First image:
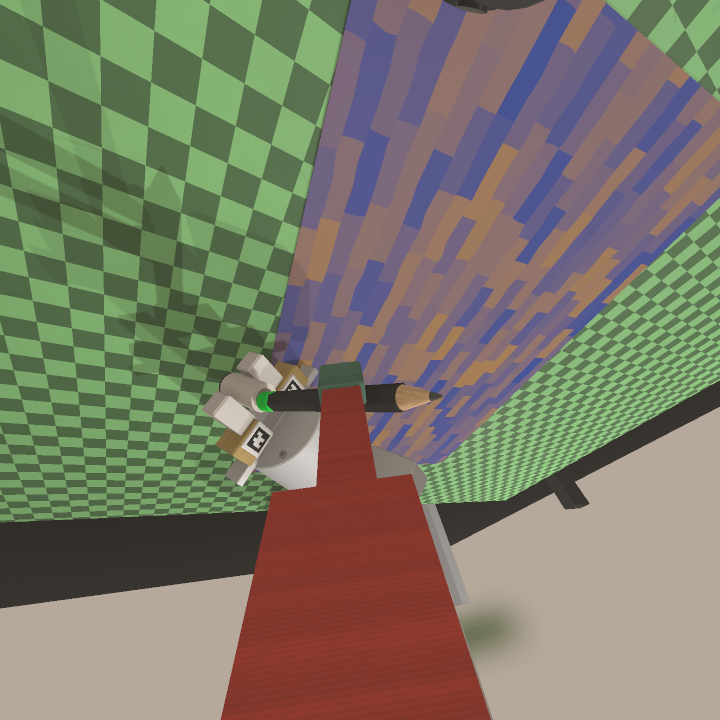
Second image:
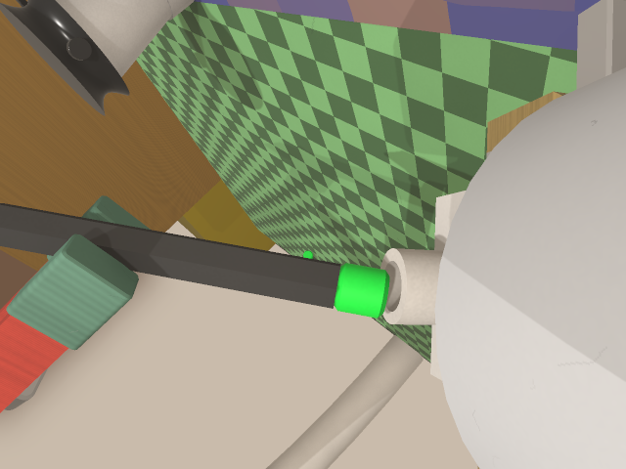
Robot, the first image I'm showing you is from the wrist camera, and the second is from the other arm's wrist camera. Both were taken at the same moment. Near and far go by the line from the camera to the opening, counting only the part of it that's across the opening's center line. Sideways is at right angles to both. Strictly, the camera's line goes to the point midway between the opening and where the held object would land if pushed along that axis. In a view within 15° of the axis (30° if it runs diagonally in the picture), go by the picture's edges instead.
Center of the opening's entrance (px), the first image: (264, 397)
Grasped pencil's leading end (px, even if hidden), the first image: (264, 401)
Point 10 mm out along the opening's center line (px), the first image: (276, 402)
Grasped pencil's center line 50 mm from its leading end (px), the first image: (326, 399)
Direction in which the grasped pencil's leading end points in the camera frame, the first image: [-0.74, 0.10, 0.66]
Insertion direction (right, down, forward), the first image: [-0.81, -0.17, 0.56]
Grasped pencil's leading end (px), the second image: (385, 294)
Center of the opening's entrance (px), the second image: (391, 286)
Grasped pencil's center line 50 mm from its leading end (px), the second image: (160, 253)
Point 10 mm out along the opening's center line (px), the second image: (346, 284)
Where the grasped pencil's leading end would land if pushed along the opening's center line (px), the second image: (391, 294)
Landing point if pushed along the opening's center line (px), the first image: (262, 400)
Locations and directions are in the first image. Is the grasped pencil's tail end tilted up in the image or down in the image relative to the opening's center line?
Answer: Up
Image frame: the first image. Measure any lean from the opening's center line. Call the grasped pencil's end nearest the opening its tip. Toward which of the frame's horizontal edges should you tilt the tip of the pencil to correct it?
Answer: Toward the top edge
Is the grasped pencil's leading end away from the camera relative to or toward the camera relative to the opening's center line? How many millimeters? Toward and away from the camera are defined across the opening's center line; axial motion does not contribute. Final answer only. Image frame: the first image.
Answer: Toward, 0.2 mm
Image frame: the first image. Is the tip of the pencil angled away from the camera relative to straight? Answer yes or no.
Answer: yes
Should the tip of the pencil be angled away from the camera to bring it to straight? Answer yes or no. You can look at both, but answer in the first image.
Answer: no
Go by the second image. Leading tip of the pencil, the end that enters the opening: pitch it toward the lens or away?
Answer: Away
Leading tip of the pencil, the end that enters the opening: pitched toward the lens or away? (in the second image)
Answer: Toward the lens
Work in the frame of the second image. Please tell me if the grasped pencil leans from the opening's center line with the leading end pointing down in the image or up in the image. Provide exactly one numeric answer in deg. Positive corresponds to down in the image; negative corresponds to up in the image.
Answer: 8.7
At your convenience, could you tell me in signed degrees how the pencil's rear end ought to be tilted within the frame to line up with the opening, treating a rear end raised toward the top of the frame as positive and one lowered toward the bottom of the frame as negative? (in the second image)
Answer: -8.7°
